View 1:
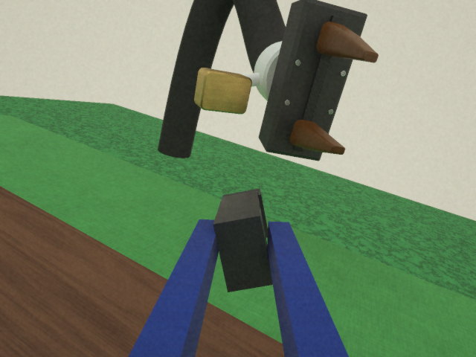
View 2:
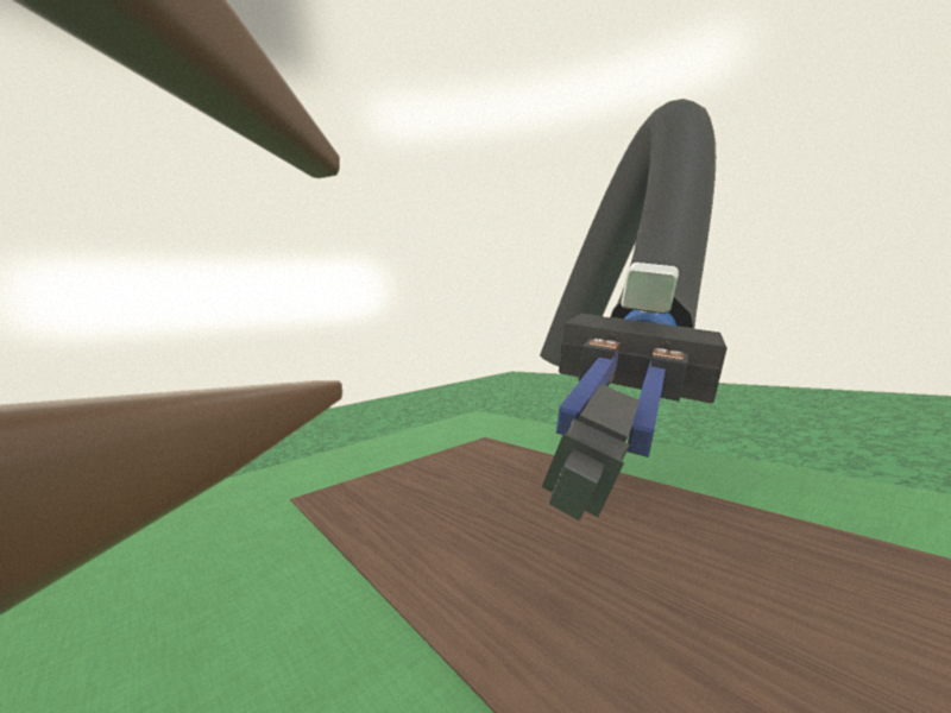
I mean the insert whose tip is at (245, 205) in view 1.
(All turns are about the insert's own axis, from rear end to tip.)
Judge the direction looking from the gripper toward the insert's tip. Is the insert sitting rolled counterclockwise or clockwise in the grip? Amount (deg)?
Counterclockwise, 13°
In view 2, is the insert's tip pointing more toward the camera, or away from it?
Toward
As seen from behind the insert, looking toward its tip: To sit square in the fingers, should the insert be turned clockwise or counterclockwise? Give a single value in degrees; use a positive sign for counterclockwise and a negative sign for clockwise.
-13
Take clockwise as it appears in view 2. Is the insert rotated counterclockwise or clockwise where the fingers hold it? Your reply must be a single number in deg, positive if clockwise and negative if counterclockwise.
13
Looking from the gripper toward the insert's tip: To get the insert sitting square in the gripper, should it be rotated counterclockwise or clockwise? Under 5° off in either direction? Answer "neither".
Clockwise
